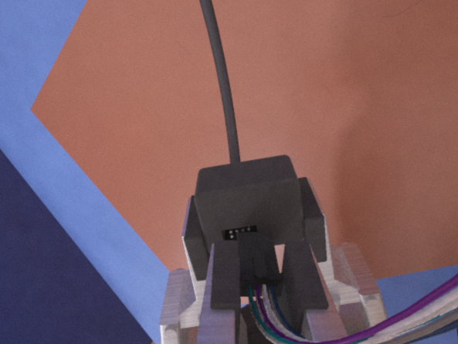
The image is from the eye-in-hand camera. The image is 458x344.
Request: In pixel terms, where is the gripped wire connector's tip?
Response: (254, 239)
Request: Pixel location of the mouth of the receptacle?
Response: (240, 236)
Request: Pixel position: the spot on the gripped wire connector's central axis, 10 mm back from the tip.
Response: (257, 263)
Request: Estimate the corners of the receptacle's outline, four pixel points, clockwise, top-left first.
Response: (221, 230), (256, 225), (259, 241), (225, 247)
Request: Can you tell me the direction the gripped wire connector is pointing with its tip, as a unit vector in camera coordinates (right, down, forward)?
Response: [-0.05, -0.45, 0.89]
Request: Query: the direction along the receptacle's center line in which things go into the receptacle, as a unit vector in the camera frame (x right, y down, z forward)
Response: [-0.04, -0.41, 0.91]
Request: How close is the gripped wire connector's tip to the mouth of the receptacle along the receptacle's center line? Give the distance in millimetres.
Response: 0.4 mm
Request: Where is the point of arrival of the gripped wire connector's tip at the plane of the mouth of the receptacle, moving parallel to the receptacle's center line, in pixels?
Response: (254, 238)
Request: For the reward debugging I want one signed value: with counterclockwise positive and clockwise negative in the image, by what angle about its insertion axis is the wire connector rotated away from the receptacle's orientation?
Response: -12°
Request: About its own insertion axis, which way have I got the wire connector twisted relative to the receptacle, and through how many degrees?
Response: Clockwise, through 12 degrees.
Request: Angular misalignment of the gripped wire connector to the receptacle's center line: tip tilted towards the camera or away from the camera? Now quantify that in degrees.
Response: 3° towards
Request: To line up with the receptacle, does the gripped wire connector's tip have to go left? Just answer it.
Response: Yes
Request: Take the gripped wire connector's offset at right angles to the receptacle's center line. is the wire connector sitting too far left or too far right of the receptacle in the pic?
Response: too far right
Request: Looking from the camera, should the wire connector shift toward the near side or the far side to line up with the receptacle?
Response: Near side
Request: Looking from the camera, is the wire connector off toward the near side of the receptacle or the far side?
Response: Far side
